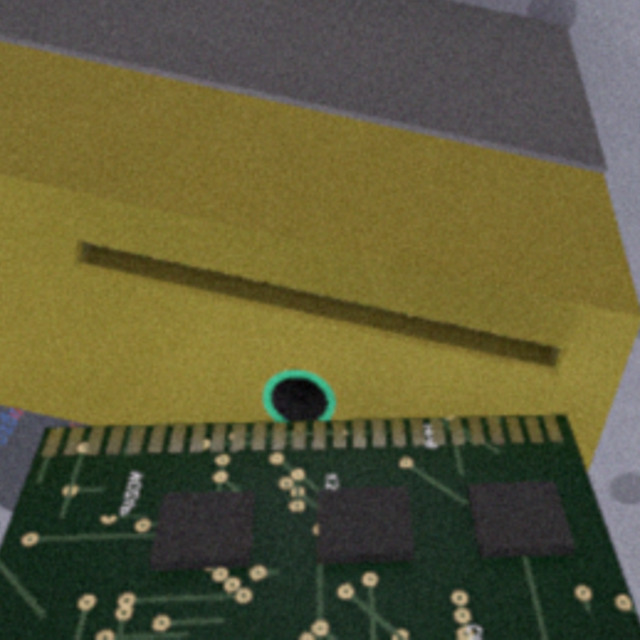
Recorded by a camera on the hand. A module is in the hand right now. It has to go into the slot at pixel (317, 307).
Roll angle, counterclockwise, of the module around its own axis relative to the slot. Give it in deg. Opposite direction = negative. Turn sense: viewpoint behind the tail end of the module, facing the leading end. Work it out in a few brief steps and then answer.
Across its leading end, its midline runs from [53, 431] to [559, 418]
Matched to the slot, that would run from [53, 399] to [552, 448]
So it's rolled about 9° counterclockwise
Final answer: +9

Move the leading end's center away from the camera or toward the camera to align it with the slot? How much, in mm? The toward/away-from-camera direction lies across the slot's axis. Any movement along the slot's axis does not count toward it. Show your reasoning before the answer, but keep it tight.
Leading end at [312, 425], slot at [317, 307]
Gap along the axis ≈ 10.1 mm
Pushed straight in, it lands at [328, 360]
Its miss has a component of 48.3 px away from the camera
Scale that way ≈ 7.33 px/mm
Offset = 48.3 / 7.33 = 6.6 mm
Final answer: toward, 6.6 mm

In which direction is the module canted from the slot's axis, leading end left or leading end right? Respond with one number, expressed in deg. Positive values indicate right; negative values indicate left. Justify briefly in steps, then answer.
Leading end at [312, 425]
20 mm back along its center line: [311, 602]
If it were straight, that would be at [270, 601]
The difference has a component of 39.9 px right
At about 12.13 px/mm, that's 39.9 / 12.13 = 3.3 mm
Its tail end leans asin(3.3 / 20) = 9° that way, so its leading end points left
Final answer: -9
